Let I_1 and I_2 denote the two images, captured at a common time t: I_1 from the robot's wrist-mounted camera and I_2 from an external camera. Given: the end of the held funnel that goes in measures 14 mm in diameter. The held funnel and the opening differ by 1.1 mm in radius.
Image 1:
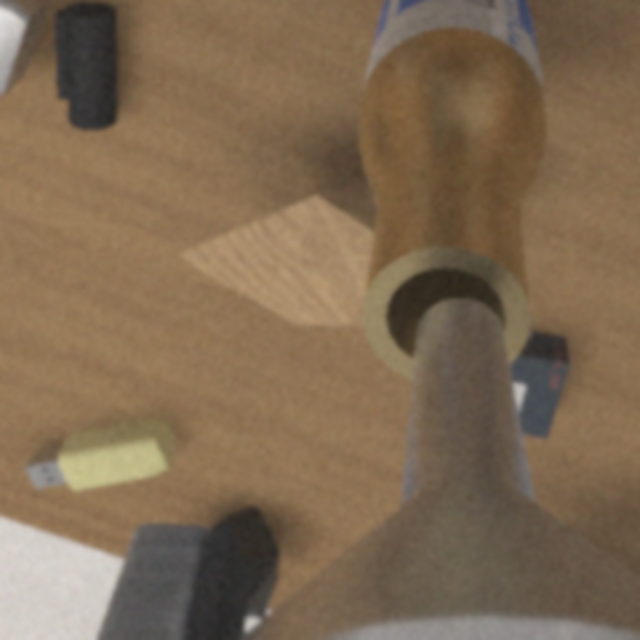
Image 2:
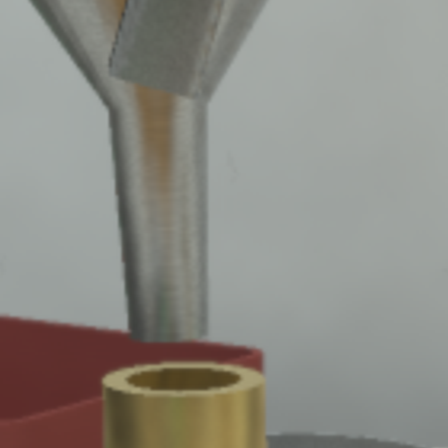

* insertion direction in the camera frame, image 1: [0.06, -0.38, 0.92]
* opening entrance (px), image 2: (183, 379)
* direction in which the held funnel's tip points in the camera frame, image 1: [0.03, -0.36, 0.93]
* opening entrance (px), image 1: (445, 319)
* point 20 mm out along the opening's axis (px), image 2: (179, 237)
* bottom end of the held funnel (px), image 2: (169, 336)
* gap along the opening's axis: 5.8 mm
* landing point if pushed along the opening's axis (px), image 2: (170, 376)
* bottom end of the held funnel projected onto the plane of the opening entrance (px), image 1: (460, 308)
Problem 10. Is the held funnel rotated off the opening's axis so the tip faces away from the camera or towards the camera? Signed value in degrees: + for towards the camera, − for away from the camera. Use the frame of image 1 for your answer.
-1
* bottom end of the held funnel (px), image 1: (460, 335)
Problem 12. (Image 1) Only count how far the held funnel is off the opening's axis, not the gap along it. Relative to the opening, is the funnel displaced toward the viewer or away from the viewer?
Toward the viewer
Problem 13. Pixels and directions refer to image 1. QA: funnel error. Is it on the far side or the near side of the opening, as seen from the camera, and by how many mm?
Near side, 1.8 mm
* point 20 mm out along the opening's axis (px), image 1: (442, 422)
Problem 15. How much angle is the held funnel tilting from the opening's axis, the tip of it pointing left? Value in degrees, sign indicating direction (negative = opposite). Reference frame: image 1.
2
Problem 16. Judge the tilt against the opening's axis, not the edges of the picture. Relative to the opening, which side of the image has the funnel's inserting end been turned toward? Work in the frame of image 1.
Left
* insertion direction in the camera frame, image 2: [0.04, 1.00, 0.09]
